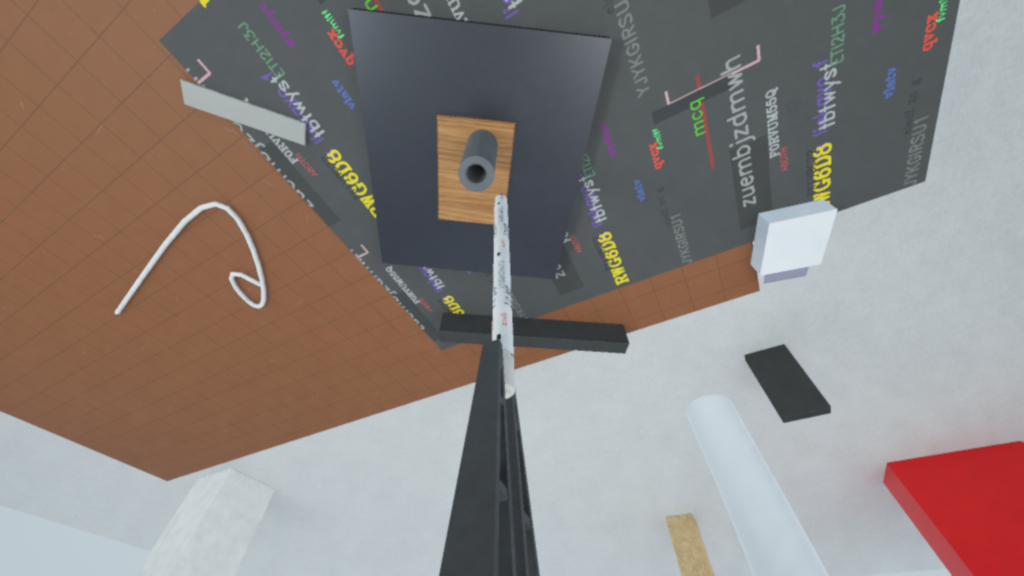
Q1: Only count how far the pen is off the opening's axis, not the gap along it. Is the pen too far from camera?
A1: Yes

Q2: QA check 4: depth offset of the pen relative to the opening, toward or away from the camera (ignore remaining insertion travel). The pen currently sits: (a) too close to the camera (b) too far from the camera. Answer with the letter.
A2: b

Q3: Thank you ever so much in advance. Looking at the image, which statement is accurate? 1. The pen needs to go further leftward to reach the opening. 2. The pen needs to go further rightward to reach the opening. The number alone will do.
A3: 1

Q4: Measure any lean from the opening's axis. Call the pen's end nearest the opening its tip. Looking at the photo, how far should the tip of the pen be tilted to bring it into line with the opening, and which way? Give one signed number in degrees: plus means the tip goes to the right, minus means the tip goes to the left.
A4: 2°
